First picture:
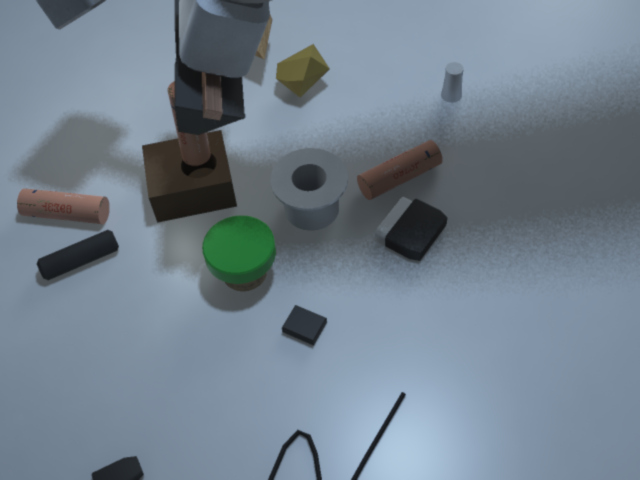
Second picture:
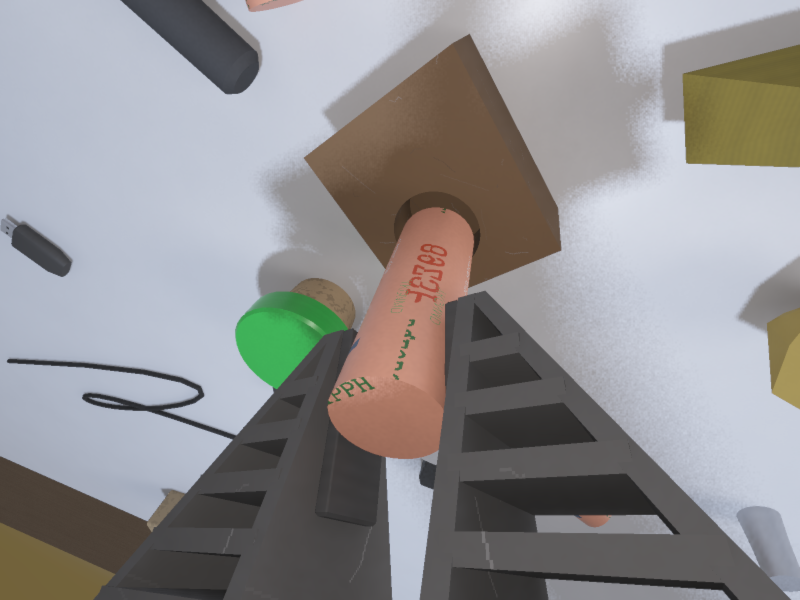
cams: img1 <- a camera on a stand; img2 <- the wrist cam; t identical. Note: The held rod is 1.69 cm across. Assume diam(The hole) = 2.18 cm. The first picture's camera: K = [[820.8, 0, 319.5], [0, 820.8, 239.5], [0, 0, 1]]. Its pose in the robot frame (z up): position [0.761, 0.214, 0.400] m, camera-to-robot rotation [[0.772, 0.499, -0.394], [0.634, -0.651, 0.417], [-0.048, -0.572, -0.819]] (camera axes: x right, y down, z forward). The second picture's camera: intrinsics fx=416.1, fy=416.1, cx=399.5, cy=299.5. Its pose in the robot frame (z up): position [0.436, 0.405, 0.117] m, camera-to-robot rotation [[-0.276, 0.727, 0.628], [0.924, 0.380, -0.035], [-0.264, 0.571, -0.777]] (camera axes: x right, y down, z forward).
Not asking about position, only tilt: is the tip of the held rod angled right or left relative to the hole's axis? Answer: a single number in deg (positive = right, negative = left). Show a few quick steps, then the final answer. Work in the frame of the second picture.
Tip at [437, 241]
50 mm back along its center line: [390, 409]
If it were straight, that would be at [367, 405]
The difference has a component of 22.3 px right
At about 7.17 px/mm, that's 22.3 / 7.17 = 3.1 mm
Its tail end leans asin(3.1 / 50) = 4° that way, so its tip points left
Final answer: -4

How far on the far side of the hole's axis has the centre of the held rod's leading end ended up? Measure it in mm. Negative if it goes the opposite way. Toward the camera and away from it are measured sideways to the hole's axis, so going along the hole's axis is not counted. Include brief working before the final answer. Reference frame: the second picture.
The second picture: tip at [437, 241], hole at [435, 233]
The first picture: tip at [196, 155], hole at [198, 164]
Let g be the gap along the axis, d the offset away from the second picture's camera, and s the offset to the right in the second picture
s ≈ 1.0 mm
In the second picture it looks 1.5 mm out along the axis: 0.48 g + 0.88 d - 0.01 s = 1.5
In the first picture it looks 5.4 mm out along the axis: 0.66 g - 0.62 d + 0.41 s = 5.4
Solving: g = 6.1 mm, d = -1.6 mm
Final answer: -1.6

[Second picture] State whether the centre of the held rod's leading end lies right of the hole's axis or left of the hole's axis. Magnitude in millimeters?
right, 1.0 mm

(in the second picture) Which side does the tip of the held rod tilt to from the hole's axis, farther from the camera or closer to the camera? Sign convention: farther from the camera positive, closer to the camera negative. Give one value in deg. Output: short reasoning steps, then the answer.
Tip at [437, 241]
50 mm back along its center line: [390, 409]
If it were straight, that would be at [367, 405]
The difference has a component of 4.9 px closer to the camera
At about 4.41 px/mm, that's 4.9 / 4.41 = 1.1 mm
Its tail end leans asin(1.1 / 50) = 1° that way, so its tip points farther from the camera
Final answer: 1
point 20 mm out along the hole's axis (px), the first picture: [192, 141]
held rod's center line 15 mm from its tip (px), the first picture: [192, 137]
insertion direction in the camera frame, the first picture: [0.05, 0.57, 0.82]
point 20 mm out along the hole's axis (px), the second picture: [417, 276]
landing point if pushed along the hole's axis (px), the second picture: [442, 230]
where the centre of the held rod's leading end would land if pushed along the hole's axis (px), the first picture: [198, 161]

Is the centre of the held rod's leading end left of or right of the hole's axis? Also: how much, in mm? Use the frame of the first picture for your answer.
0.0 mm
